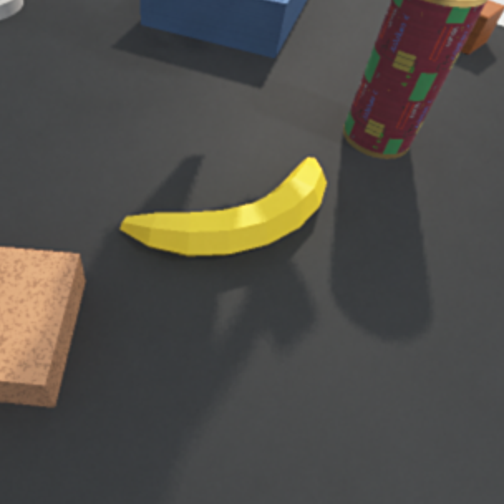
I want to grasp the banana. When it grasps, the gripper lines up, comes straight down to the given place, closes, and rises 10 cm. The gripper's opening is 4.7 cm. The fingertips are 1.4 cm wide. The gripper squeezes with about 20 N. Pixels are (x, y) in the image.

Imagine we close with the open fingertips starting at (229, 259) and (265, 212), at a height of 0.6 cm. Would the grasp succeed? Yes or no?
No
